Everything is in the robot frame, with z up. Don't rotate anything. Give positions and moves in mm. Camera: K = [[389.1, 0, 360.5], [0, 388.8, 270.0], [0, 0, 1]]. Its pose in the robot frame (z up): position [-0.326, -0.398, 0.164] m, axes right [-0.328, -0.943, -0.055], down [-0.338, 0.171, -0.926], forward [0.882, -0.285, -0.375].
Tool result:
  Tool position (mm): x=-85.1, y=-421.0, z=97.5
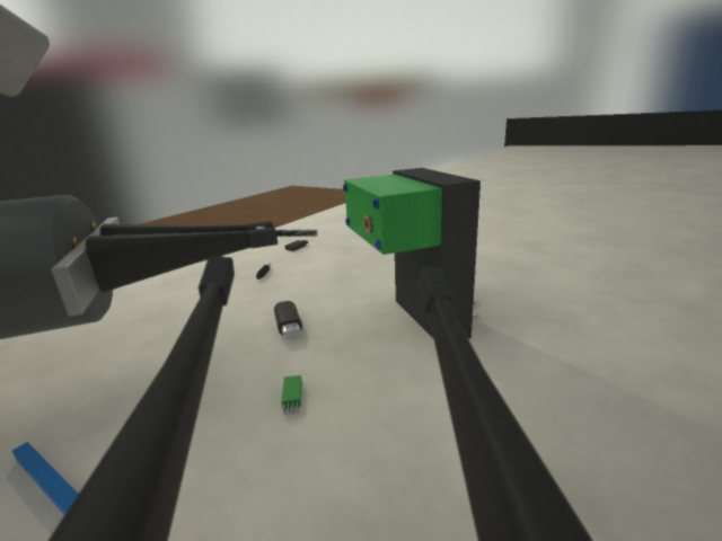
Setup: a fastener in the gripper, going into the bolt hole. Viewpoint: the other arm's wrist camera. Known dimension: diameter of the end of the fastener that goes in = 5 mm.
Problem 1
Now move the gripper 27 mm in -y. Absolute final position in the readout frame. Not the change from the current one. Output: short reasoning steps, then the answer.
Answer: Now at x=-85.1, y=-421.0, z=97.5
Move by x=0.0, y=-27.0, z=0.0
x: -85.1 + 0.0 = -85.1
y: -421.0 - 27.0 = -448.0
z: 97.5 + 0.0 = 97.5
Answer: x=-85.1, y=-448.0, z=97.5
